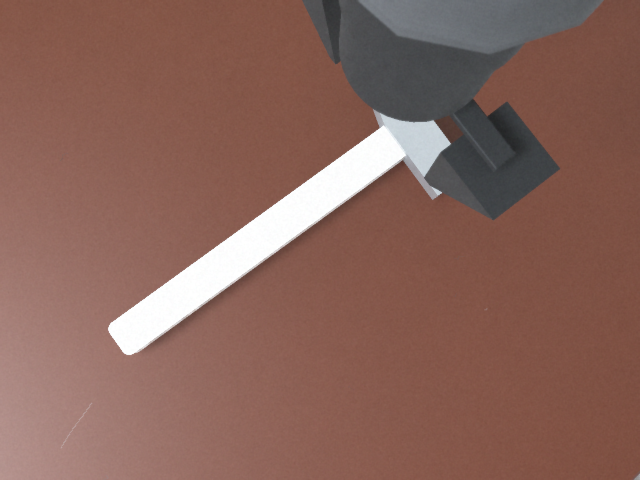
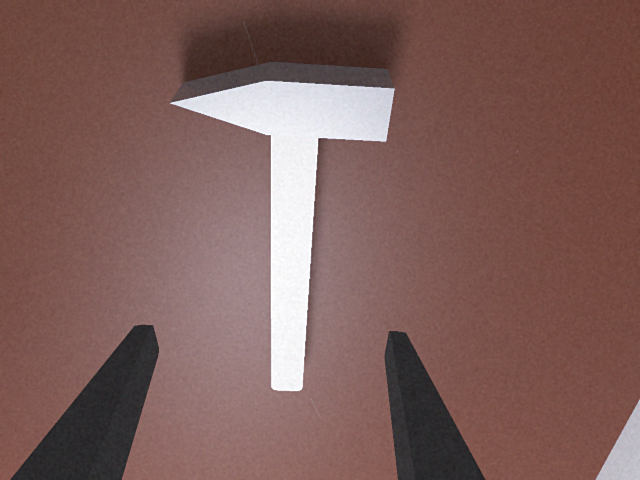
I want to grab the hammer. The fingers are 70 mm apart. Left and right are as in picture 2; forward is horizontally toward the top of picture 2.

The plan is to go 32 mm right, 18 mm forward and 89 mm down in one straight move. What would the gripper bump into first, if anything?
Nothing
